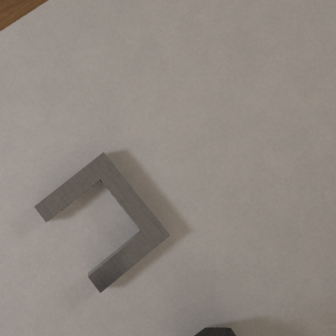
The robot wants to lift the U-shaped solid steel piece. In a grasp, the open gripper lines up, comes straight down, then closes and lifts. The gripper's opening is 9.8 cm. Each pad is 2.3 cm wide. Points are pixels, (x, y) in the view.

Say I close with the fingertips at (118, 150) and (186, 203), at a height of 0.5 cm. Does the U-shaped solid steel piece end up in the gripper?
No.
